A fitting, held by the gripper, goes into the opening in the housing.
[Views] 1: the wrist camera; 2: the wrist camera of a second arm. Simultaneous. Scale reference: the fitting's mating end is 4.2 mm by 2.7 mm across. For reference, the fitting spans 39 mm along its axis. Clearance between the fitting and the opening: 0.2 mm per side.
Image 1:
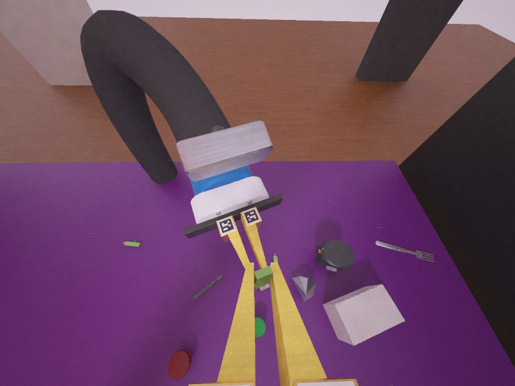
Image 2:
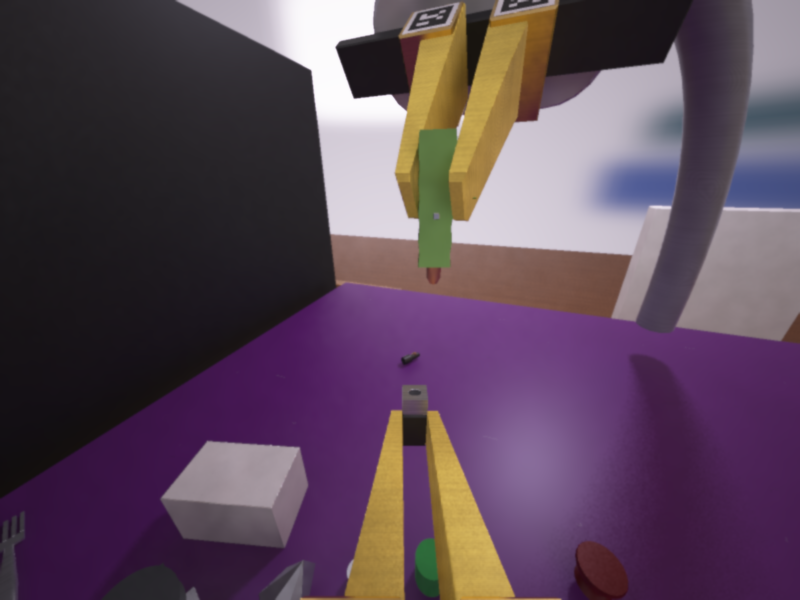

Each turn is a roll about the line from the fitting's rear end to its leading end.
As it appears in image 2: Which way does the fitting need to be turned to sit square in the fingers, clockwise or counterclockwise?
clockwise
